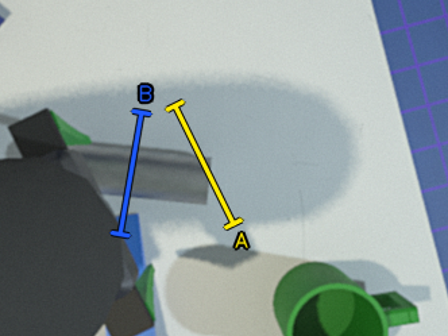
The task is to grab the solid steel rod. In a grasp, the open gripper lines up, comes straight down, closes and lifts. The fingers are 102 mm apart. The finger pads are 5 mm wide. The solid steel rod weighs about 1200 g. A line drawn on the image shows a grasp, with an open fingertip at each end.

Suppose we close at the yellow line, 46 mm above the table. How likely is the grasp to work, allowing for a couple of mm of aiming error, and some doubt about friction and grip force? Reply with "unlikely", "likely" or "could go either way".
unlikely
